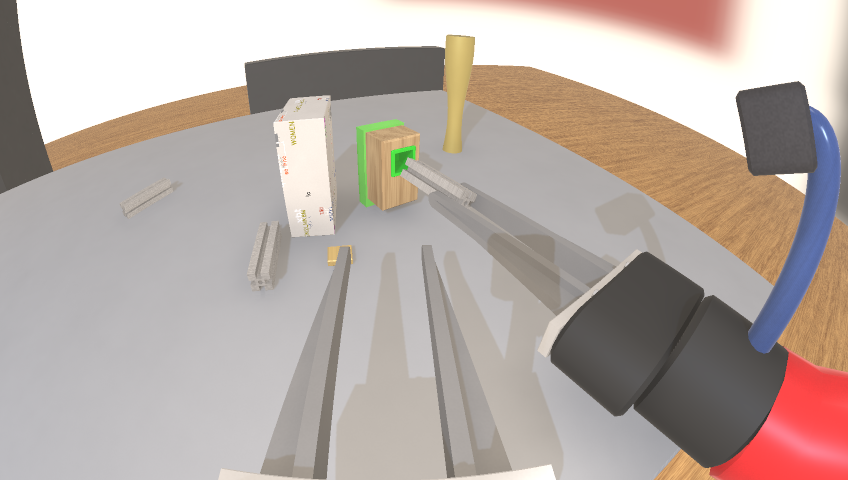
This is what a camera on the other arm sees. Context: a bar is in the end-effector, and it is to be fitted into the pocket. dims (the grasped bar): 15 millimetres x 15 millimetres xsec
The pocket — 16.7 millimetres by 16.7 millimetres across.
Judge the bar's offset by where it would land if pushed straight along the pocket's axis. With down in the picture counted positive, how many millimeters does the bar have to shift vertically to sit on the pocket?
-2 mm

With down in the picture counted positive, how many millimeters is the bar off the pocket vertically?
2 mm

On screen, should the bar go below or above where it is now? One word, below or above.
above

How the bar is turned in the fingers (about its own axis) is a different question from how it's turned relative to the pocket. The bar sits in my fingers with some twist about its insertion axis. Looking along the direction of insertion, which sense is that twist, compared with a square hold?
Clockwise

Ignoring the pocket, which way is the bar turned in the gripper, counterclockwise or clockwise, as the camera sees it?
It's turned clockwise in the gripper.

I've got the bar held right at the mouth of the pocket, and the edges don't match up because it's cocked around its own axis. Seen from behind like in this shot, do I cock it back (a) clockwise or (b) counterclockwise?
b

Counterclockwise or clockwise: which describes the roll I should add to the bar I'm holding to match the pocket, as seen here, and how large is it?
Counterclockwise, 25.7°.

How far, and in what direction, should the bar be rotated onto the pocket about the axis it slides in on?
25.7 degrees counterclockwise
